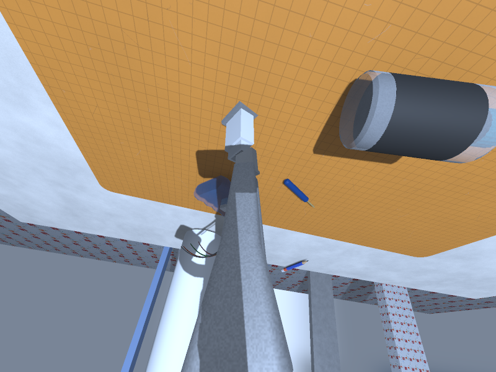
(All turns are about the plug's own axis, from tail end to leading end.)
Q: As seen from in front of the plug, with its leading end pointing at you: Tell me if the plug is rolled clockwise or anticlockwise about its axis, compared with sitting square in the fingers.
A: Clockwise
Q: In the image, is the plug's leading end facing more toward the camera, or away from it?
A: Away
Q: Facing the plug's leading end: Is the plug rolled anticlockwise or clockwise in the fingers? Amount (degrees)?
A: Clockwise, 29°
